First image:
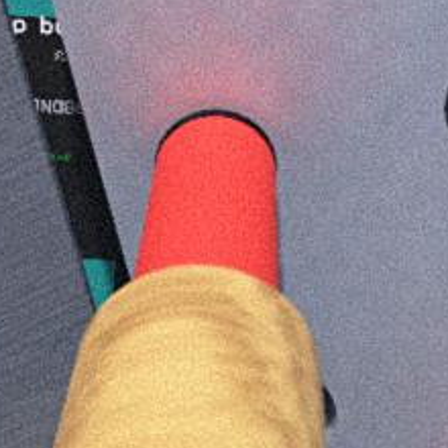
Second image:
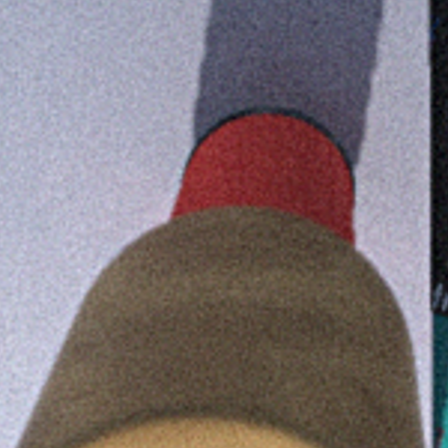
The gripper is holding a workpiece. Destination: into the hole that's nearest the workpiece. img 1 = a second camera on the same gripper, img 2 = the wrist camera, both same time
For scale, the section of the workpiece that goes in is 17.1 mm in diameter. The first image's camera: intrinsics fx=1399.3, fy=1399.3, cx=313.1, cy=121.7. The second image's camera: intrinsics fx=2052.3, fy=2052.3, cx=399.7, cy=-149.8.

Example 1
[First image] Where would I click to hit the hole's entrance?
x=215, y=167

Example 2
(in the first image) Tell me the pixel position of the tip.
x=215, y=174

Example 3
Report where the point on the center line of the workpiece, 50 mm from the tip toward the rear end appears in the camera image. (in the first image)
x=201, y=344

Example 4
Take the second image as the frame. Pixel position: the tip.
x=267, y=199

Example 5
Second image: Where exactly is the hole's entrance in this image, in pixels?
x=268, y=193

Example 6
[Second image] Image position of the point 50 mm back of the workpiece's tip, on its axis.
x=244, y=351

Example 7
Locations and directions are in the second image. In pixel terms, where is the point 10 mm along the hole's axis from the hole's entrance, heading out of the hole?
x=265, y=216

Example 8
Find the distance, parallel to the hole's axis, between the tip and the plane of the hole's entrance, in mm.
3 mm

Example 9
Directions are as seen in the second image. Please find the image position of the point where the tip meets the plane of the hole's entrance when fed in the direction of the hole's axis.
x=268, y=193

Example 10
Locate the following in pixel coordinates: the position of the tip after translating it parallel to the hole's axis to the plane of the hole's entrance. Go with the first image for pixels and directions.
x=216, y=167
